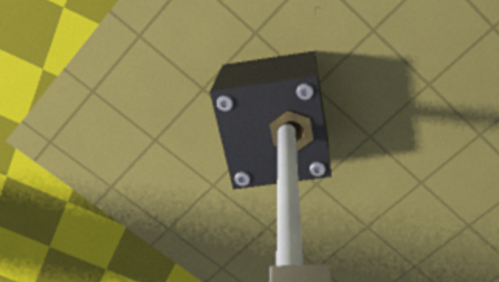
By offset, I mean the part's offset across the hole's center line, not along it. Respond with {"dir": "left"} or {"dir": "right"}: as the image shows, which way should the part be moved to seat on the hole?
{"dir": "right"}
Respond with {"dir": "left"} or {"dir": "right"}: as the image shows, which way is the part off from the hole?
{"dir": "left"}
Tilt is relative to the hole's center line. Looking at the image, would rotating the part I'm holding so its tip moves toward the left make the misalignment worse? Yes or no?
Yes
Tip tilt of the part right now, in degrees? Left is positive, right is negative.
+3°
